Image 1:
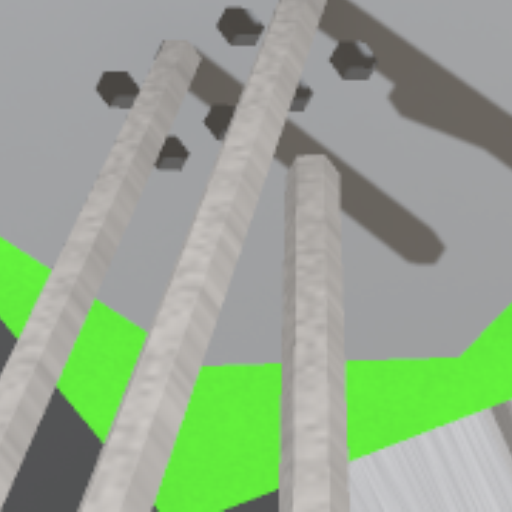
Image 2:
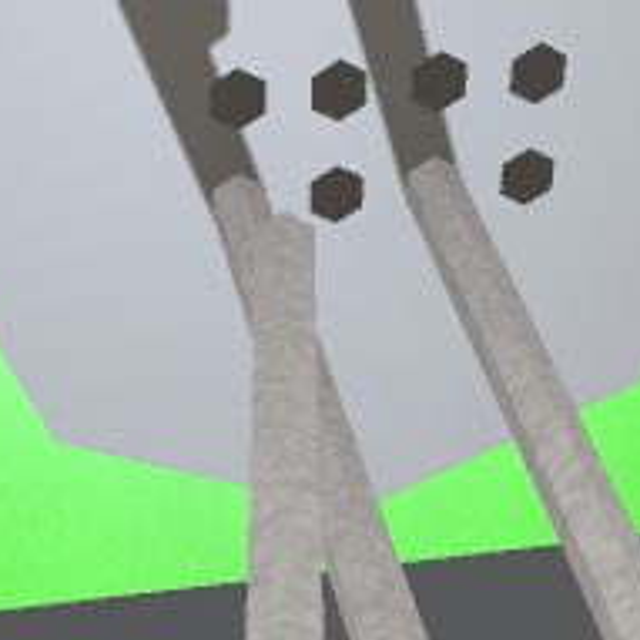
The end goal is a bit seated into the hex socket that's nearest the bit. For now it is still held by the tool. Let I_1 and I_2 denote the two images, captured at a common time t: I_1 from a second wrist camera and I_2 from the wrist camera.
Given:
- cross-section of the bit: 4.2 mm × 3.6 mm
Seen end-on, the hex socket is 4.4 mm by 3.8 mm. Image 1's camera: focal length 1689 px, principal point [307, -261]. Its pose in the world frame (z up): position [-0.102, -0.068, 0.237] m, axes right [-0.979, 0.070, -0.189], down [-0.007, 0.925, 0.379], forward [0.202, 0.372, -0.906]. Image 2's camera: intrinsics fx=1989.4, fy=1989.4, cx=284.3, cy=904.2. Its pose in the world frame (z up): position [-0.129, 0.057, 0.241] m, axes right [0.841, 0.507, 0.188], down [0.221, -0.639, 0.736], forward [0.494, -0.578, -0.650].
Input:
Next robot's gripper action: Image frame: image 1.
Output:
Tilt the bit's tail end 10 degrees left and 6 degrees farther from the camera, pivoting on its tip. Move the bit 0.6 mm right and 0.5 mm farther from the camera. Then guide it straight in.
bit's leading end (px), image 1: [312, 173]
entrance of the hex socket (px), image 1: [353, 61]
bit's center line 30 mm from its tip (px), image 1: [313, 456]
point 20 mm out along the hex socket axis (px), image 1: [310, 206]
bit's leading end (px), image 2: [284, 241]
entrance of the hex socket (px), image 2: [237, 99]
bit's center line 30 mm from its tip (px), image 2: [284, 516]
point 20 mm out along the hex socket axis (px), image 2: [294, 255]
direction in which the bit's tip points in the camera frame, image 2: [0.00, -0.71, 0.71]
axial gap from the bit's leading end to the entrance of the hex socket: 16.9 mm
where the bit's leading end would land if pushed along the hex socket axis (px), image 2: [237, 111]
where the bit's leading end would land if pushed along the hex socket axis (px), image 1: [348, 53]

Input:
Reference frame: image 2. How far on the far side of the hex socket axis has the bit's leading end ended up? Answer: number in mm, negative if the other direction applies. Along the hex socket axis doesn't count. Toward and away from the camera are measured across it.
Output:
0.8

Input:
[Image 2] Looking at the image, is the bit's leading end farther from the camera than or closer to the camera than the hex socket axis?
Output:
farther
